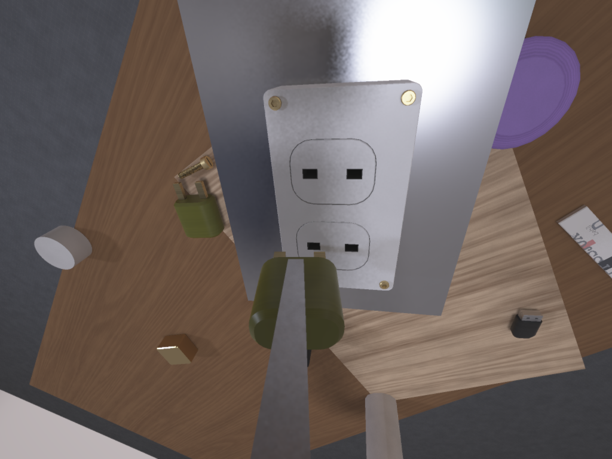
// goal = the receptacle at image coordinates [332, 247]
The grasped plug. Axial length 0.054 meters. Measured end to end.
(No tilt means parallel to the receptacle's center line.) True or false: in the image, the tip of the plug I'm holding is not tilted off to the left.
False
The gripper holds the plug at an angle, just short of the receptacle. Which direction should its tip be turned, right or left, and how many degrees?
Right, 9 degrees
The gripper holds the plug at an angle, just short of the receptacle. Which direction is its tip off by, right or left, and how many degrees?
Left, 9 degrees
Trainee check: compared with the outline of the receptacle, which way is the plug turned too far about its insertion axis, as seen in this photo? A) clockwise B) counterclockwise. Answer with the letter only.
A
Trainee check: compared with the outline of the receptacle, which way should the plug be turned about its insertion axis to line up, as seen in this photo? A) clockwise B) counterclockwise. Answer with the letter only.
B
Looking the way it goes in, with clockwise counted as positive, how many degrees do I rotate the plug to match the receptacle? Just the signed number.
-3
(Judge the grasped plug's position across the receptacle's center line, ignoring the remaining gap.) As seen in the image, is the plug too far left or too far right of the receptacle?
Too far left
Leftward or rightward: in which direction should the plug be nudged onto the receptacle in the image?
Rightward
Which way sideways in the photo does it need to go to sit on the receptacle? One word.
right
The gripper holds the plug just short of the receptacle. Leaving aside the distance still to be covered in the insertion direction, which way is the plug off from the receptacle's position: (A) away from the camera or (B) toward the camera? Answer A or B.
A
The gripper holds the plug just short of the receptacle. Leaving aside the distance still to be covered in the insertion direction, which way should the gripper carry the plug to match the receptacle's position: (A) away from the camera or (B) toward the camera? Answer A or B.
B
